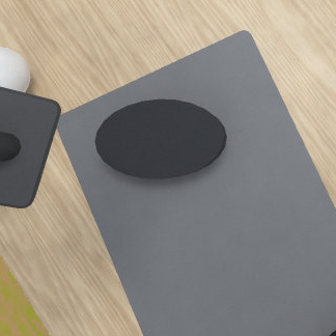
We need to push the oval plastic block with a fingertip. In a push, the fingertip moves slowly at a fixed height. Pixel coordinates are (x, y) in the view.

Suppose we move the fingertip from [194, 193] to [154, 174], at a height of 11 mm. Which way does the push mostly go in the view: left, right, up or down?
left

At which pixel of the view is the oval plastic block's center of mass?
[162, 139]

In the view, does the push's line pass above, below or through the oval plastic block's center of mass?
Below it

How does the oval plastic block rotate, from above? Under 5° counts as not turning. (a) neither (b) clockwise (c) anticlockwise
b
